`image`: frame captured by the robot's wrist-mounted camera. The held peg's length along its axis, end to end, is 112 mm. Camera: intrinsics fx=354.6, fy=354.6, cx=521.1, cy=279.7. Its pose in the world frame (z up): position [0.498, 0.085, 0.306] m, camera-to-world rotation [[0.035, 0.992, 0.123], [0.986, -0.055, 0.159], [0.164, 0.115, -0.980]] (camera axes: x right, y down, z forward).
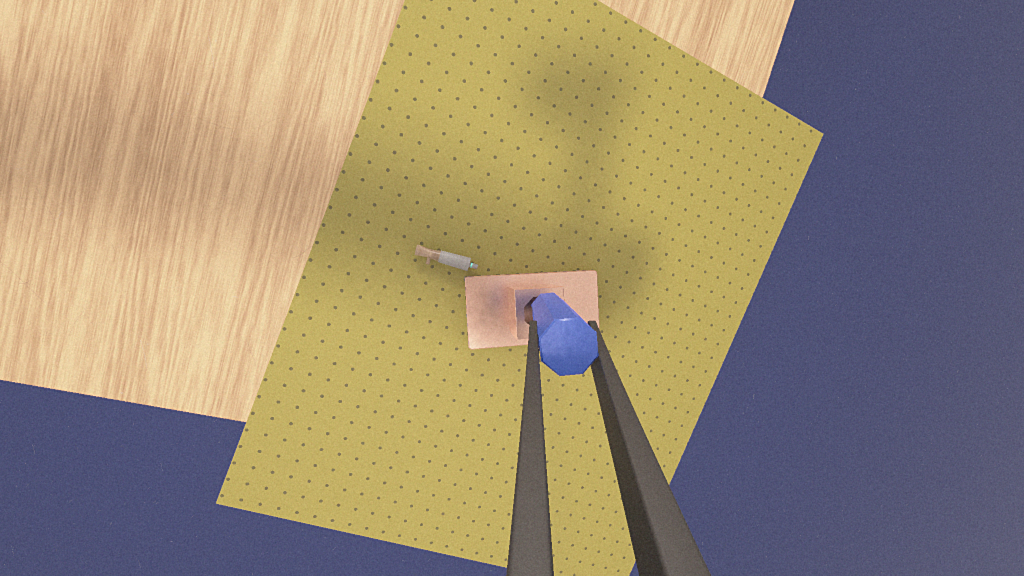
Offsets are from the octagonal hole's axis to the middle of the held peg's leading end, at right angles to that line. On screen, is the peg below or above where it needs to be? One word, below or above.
above
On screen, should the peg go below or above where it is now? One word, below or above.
below
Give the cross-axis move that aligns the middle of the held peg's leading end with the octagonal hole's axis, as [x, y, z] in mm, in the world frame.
[2.8, -5.3, 0.3]
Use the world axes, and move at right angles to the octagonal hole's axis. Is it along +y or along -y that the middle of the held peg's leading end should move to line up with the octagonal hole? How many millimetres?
5 mm -y
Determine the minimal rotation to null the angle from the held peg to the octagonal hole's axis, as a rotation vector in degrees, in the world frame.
[-9, -2, -1]
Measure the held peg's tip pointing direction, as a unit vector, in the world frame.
[0.06, 0.16, -0.98]
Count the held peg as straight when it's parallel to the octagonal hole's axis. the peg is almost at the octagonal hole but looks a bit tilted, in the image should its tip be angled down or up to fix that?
its tip should be angled down.
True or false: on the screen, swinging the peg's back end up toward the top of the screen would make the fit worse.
False
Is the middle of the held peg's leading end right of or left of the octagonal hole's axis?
right
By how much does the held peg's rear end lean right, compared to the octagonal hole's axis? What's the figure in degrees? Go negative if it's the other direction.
-9.2
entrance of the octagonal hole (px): [540, 313]
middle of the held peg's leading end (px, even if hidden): [548, 309]
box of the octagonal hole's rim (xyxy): [524, 296, 556, 329]
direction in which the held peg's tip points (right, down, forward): [0.00, -0.06, 1.00]
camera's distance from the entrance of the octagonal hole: 26.3 cm
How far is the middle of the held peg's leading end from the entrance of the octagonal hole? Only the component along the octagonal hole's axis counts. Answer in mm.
Unclear from nearly end-on: roughly 0 to 25 mm. A look from the side would settle it.
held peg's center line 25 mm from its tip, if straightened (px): [557, 313]
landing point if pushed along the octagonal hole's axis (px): [547, 308]
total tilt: 9.4°
